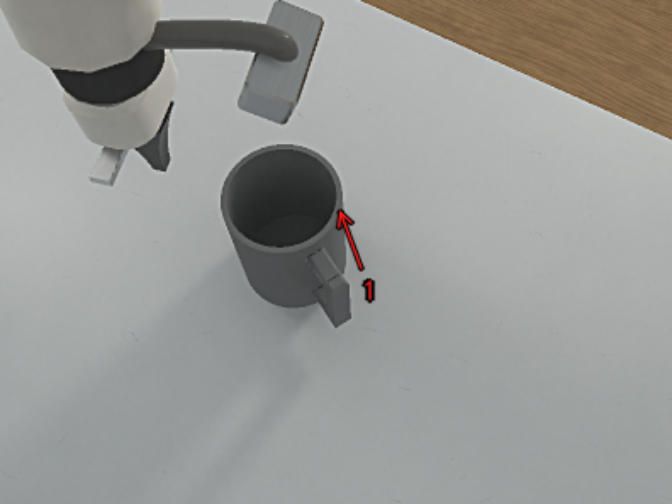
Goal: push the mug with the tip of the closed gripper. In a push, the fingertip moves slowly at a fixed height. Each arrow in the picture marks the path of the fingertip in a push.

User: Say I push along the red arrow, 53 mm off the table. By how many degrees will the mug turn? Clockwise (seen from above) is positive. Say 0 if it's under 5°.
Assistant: -36
